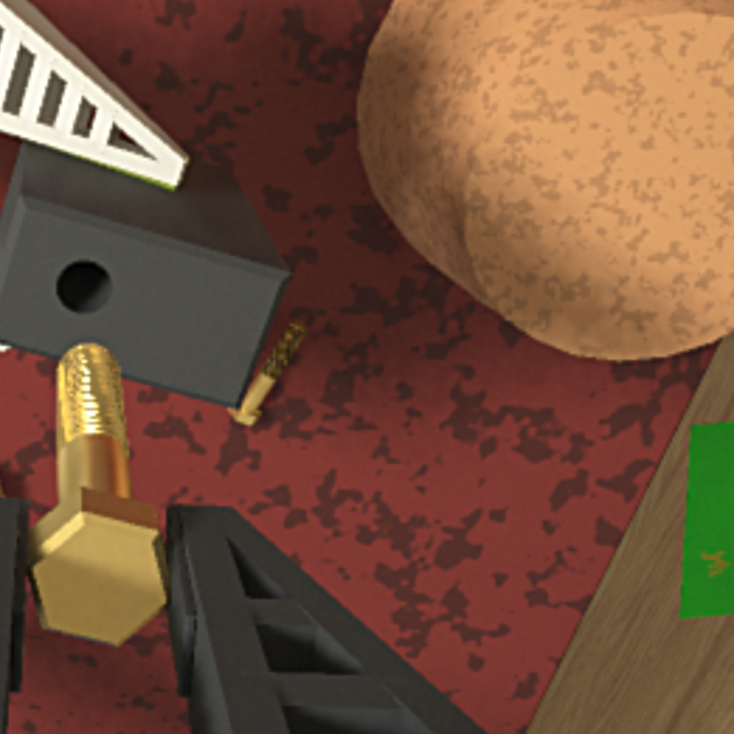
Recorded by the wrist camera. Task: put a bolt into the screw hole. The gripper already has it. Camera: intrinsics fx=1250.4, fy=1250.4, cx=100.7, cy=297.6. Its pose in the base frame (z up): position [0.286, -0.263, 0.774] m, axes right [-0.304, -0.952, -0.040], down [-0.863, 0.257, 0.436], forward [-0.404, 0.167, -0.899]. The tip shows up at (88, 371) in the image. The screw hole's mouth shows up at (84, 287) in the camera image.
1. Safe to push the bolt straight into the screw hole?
Yes. It's lined up and straight, so guide it straight in.
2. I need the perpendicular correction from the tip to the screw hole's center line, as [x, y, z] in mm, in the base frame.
[0.0, 0.0, 0.0]
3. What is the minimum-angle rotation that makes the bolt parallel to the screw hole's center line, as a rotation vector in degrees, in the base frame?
[0, 0, 0]
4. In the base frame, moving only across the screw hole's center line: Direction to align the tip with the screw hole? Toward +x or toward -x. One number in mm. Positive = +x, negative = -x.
0.0
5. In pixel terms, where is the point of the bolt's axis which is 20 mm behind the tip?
(93, 462)
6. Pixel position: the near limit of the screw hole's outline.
(82, 260)
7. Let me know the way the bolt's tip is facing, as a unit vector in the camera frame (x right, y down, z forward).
[-0.03, -0.32, 0.95]
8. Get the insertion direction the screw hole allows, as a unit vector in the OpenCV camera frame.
[-0.03, -0.32, 0.95]
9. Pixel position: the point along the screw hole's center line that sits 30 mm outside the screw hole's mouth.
(89, 385)
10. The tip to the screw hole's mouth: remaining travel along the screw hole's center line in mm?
26.4 mm
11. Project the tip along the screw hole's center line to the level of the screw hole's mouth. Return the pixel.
(84, 287)
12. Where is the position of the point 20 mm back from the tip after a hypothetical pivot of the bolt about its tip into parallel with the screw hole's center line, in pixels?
(93, 462)
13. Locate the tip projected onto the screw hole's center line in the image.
(88, 371)
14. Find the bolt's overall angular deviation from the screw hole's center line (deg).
0
